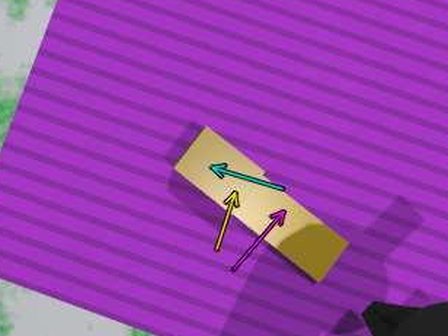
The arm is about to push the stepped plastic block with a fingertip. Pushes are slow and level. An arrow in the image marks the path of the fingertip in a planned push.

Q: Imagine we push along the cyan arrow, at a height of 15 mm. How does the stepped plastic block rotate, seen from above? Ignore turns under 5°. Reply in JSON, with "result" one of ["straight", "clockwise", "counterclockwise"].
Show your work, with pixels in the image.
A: The push goes from (283, 188) to (212, 167).
In the image, it goes mostly left.
The center of mass is at (238, 187).
The push's line passes above the center of mass.
Pushing left, above the center of mass, turns it counterclockwise.
Answer: {"result": "counterclockwise"}
